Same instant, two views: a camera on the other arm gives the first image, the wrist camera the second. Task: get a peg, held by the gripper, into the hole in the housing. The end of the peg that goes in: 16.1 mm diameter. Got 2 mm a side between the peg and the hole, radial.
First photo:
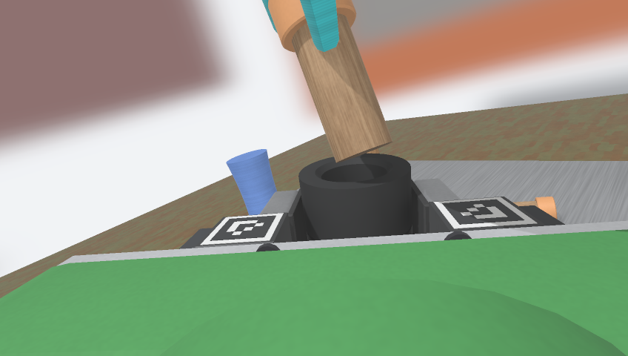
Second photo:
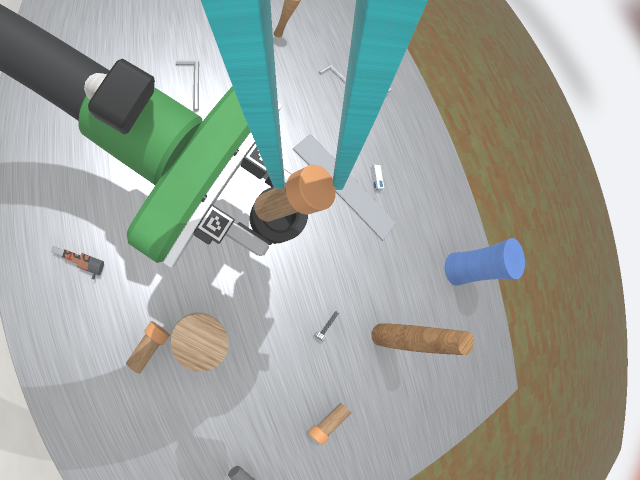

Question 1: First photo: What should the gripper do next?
Swing the peg's back end 16° right and 18° to the near side, pivoting on its tip. Shift the peg 3 mm left and 9 mm to the far side. Then guide it straight in.
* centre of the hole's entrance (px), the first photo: (353, 168)
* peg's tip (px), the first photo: (364, 152)
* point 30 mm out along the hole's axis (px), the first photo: (344, 64)
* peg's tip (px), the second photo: (266, 207)
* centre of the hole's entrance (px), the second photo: (280, 213)
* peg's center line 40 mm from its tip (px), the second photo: (310, 190)
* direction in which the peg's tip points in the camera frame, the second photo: [-0.63, 0.12, 0.77]
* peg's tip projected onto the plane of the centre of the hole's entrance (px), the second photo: (265, 209)
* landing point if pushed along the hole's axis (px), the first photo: (365, 177)
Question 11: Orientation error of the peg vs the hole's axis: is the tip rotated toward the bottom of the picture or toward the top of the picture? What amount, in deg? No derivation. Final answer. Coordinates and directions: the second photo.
down, 4°
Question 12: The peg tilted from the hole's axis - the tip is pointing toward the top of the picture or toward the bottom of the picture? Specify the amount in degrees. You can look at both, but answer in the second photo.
down, 4°
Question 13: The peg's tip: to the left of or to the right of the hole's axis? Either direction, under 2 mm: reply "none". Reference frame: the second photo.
left
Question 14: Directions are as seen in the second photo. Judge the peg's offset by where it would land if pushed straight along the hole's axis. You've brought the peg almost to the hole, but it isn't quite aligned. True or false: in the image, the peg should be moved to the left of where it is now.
False
